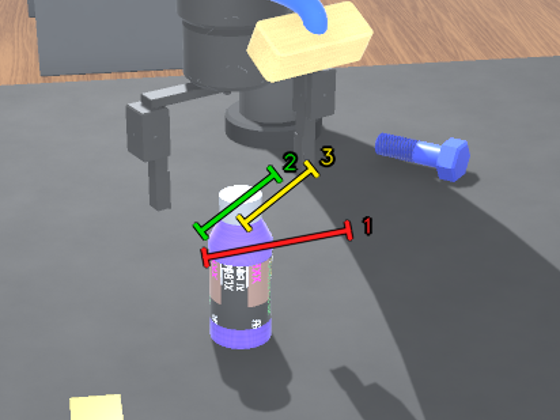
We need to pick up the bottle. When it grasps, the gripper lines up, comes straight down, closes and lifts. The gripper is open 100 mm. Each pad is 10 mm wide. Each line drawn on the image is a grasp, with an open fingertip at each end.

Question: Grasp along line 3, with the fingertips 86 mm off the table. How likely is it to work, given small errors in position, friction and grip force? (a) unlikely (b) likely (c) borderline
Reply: a
